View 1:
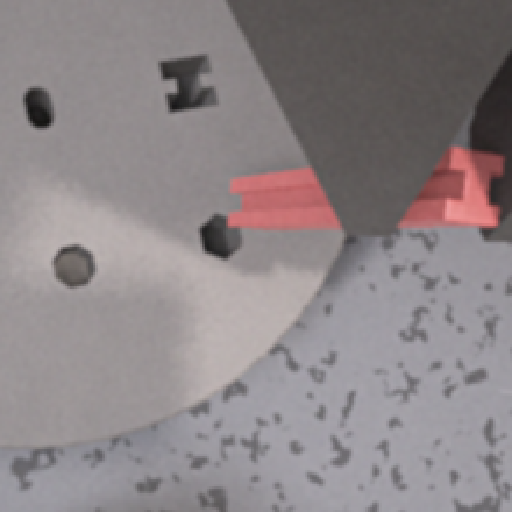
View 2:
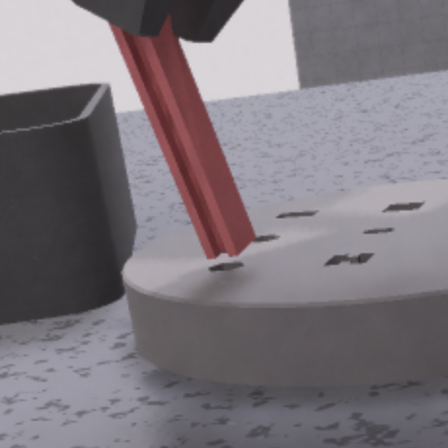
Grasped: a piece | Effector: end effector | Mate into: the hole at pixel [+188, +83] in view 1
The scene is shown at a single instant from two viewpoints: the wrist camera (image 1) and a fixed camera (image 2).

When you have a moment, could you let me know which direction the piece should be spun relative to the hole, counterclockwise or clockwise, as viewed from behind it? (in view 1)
Counterclockwise

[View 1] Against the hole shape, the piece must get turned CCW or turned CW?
CCW

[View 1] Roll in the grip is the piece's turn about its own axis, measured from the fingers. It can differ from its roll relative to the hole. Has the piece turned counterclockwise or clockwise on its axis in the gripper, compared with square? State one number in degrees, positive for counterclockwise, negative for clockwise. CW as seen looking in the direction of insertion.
-2

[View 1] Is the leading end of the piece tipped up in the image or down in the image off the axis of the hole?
up

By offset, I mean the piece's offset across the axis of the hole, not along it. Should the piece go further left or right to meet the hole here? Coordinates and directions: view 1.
left

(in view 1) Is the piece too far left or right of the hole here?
right

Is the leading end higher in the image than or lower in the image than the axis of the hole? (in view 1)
lower

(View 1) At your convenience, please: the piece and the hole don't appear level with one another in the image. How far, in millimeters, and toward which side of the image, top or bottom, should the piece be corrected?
Toward the top, 21.9 mm

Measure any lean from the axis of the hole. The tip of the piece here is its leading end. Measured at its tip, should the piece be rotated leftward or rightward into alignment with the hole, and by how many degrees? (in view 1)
Rightward, 13°

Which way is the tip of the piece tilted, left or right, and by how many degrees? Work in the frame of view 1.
Left, 13 degrees

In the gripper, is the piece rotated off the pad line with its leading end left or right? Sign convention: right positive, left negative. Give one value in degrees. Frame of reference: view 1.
-23
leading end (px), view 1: (250, 205)
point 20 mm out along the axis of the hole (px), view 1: (209, 44)
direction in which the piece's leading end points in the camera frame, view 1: [-0.40, -0.14, 0.90]
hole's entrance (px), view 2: (349, 259)
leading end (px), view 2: (232, 249)
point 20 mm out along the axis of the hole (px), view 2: (337, 160)
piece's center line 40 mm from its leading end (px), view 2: (154, 58)
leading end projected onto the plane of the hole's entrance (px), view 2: (235, 271)
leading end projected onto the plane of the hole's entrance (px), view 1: (243, 209)

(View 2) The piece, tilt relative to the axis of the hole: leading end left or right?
right

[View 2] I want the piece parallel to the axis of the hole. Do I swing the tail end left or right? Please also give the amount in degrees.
right, 12°
